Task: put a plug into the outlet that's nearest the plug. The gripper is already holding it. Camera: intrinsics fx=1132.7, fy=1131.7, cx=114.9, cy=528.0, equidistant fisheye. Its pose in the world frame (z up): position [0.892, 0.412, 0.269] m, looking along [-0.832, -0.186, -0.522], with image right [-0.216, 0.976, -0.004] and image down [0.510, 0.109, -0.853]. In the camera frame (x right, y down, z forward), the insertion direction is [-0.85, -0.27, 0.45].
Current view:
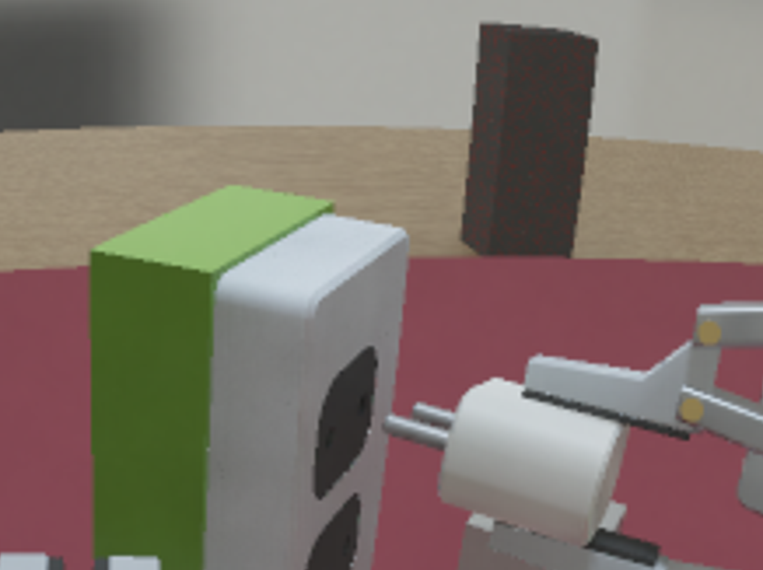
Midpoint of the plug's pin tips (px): (400,416)
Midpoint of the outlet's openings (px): (346,421)
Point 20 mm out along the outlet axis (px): (436,444)
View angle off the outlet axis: 73°
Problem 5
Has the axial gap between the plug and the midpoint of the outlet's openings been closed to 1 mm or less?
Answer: No
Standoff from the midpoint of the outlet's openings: 10 mm
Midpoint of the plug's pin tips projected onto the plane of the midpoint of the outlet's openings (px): (358,406)
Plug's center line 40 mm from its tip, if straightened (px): (581,465)
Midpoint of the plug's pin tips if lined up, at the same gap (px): (389,432)
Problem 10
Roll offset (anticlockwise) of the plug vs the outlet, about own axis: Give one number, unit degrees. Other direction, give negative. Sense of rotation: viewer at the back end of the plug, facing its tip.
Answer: -13
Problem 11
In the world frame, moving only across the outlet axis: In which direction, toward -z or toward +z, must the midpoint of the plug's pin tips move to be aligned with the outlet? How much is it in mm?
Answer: -z, 1 mm
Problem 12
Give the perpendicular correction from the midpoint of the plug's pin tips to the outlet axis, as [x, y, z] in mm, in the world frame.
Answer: [6.6, -2.3, -0.7]
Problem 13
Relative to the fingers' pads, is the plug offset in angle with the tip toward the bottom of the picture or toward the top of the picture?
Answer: Up
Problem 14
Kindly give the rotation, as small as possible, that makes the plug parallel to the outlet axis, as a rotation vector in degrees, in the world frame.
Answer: [1, 0, 2]
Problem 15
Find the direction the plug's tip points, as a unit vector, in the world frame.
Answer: [-0.36, -0.93, 0.02]
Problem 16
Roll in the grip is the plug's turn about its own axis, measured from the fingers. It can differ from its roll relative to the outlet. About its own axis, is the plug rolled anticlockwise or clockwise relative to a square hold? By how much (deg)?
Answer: 0°
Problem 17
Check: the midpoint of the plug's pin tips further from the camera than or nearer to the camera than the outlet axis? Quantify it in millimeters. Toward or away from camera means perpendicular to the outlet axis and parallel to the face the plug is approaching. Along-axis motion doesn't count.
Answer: Unclear from this view: somewhere between 3 mm nearer and 8 mm further. I'd look again from closer, or from another side.
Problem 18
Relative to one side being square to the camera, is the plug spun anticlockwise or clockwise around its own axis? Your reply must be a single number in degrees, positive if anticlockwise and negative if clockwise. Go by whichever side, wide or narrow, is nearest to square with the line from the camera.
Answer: 13
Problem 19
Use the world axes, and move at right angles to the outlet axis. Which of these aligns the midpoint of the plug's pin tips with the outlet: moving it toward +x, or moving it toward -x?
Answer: +x
